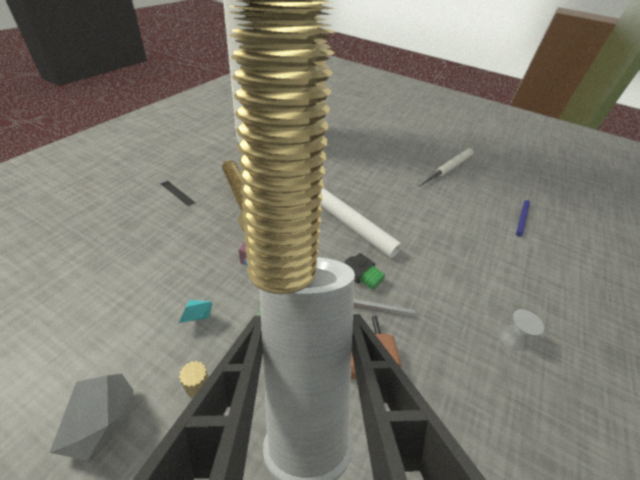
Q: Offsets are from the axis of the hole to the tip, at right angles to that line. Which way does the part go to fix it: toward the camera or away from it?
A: Away from the camera, 17 mm.
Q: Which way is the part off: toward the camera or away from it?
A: Toward the camera, 17 mm.
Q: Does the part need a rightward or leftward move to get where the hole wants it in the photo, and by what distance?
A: Rightward, 6 mm
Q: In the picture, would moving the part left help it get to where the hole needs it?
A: No
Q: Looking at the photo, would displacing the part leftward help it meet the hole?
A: No
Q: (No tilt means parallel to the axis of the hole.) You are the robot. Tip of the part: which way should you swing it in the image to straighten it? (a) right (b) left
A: a
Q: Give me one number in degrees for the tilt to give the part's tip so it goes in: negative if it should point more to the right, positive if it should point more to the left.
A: -2°
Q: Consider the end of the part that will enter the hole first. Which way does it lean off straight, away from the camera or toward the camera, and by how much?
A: Away from the camera, 19°
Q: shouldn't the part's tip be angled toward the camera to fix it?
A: yes
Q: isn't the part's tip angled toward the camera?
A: no
